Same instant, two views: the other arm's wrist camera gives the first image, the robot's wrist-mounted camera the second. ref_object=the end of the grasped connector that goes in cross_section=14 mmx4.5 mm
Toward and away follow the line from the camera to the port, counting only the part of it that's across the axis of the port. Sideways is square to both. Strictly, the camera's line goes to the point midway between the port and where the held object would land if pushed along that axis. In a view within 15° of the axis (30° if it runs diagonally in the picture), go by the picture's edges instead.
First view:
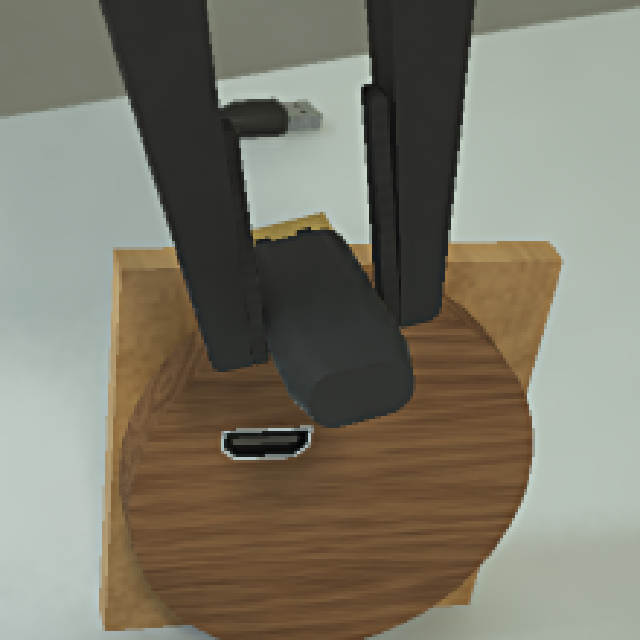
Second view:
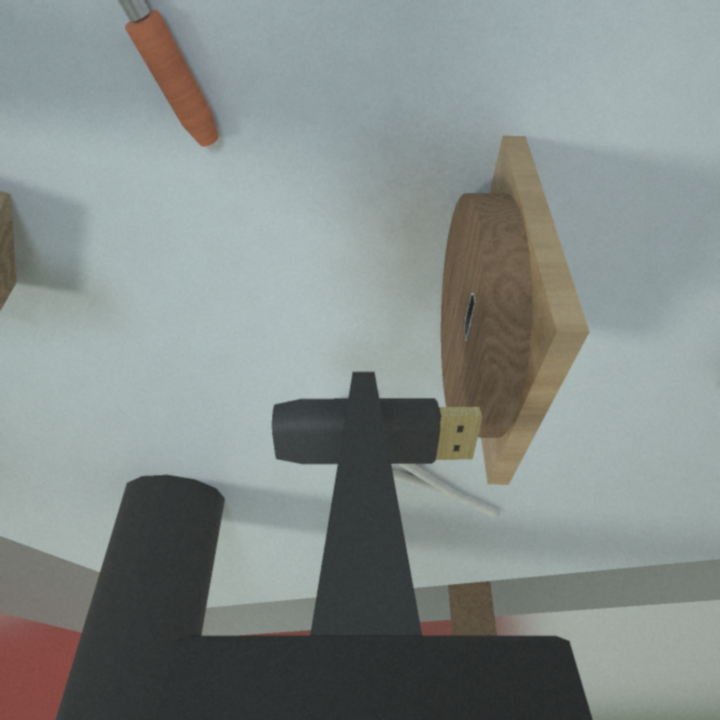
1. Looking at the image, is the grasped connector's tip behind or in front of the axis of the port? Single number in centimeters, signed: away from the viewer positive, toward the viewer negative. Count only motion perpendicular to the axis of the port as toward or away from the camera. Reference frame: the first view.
-3.5
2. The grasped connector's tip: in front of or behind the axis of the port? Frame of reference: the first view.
In front
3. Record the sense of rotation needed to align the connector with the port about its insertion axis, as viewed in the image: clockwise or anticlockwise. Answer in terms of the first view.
clockwise
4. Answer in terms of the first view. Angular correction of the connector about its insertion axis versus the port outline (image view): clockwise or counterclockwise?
clockwise
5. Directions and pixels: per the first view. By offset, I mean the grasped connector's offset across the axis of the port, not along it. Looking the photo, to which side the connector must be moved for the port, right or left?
Left
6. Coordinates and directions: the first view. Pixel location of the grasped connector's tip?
(277, 237)
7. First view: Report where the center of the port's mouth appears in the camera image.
(266, 443)
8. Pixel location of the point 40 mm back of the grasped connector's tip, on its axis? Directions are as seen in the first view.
(352, 376)
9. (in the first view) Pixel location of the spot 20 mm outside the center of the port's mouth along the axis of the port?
(296, 515)
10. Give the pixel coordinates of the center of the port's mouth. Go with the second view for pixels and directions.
(469, 314)
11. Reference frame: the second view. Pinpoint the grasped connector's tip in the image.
(476, 431)
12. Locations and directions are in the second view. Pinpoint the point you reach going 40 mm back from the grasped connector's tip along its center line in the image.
(295, 431)
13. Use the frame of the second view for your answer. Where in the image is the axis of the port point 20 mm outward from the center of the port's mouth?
(395, 314)
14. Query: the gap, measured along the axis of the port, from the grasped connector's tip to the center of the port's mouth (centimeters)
0.3 cm
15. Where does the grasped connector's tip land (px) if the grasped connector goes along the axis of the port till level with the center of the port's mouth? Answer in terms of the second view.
(490, 431)
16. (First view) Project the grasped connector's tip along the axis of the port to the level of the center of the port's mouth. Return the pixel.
(272, 226)
